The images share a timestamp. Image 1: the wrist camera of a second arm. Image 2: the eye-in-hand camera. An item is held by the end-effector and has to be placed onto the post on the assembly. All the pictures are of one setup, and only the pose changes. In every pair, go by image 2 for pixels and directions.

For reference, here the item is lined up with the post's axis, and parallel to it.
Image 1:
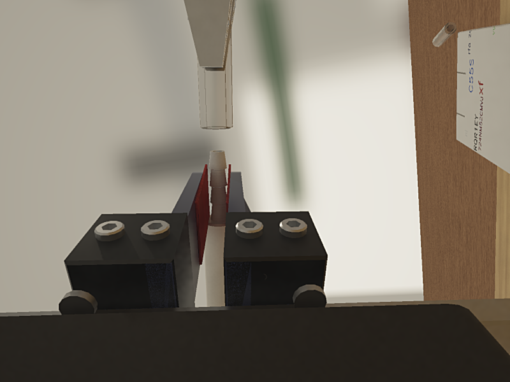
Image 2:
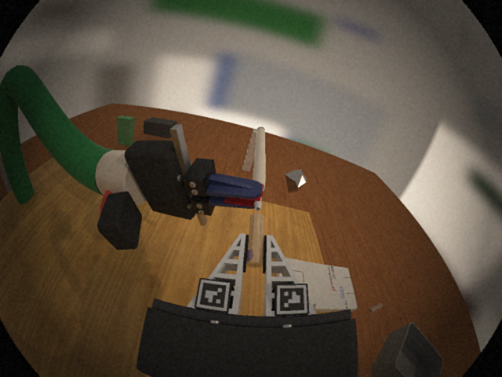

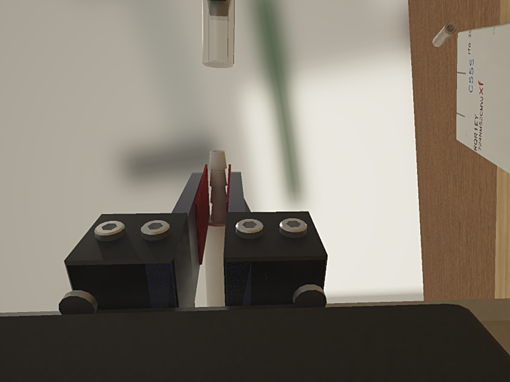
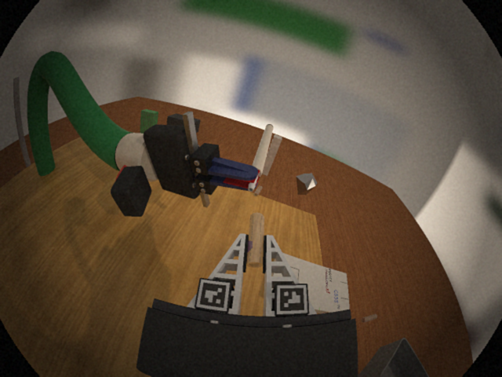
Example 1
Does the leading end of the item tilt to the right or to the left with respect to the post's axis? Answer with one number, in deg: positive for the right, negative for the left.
-8.2

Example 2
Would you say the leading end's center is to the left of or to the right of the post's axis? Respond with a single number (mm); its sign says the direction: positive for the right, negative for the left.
10.2

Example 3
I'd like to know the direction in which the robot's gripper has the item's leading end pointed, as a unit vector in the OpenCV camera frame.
[0.06, -0.70, 0.71]

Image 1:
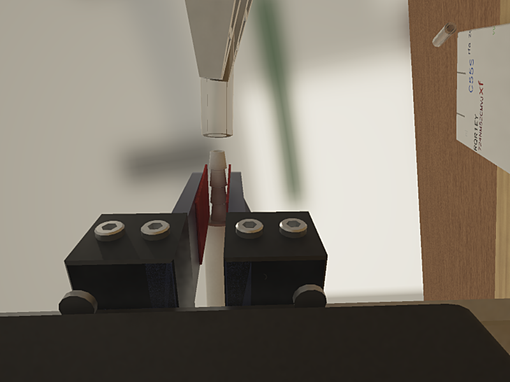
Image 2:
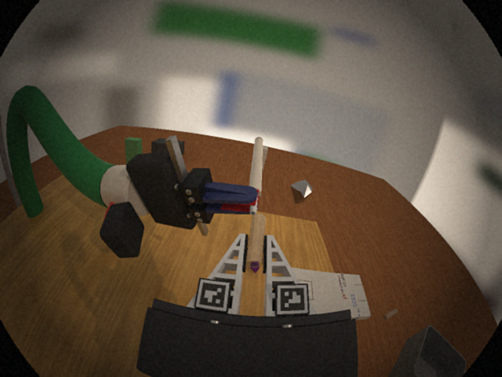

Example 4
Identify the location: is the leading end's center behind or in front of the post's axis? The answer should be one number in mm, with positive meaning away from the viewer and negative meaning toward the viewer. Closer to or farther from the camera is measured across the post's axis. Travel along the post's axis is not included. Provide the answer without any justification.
-0.6

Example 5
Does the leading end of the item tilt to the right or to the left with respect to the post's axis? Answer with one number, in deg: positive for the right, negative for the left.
1.7

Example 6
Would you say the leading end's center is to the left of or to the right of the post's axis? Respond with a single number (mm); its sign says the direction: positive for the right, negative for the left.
4.3

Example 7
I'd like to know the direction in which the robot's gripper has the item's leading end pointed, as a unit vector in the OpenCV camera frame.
[0.10, -0.65, 0.75]
